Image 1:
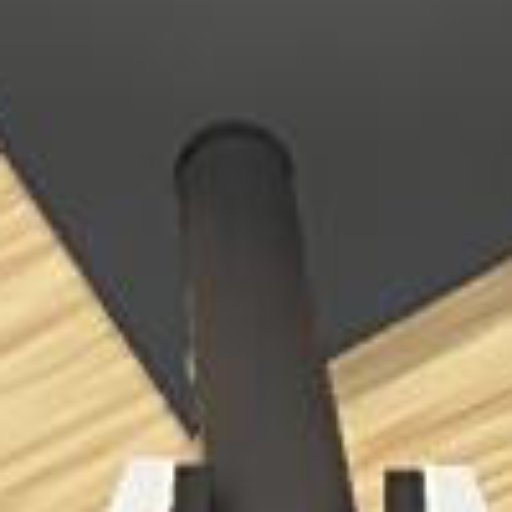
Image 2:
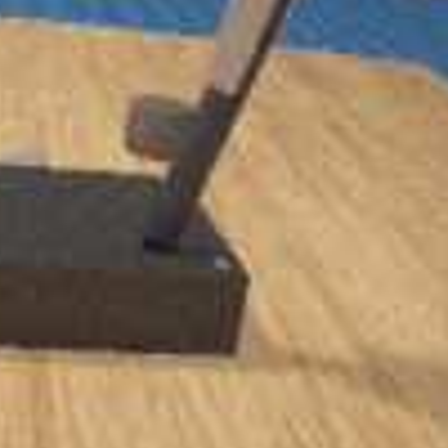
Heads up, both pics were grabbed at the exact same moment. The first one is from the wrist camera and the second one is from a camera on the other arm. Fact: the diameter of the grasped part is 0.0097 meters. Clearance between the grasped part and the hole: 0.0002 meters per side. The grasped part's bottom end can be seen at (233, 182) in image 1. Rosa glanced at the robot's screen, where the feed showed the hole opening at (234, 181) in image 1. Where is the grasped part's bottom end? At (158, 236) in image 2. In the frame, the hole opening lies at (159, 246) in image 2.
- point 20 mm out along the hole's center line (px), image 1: (224, 259)
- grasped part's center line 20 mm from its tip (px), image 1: (254, 322)
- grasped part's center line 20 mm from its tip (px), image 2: (193, 162)
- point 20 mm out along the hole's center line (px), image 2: (171, 166)
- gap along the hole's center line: 2 mm
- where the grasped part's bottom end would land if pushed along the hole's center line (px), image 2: (156, 245)
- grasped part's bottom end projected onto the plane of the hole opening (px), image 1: (234, 174)

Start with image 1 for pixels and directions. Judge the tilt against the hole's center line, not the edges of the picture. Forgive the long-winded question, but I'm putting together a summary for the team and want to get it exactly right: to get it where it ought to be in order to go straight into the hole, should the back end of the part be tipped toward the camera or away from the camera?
Toward

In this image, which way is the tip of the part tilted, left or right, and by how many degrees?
Left, 8 degrees

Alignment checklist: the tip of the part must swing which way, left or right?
right

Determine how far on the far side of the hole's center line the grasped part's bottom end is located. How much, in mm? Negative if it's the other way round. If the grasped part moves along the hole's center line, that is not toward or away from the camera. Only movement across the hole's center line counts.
-1

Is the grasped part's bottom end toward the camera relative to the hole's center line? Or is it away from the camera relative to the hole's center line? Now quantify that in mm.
toward, 1 mm

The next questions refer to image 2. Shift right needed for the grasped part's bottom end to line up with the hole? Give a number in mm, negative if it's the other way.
1
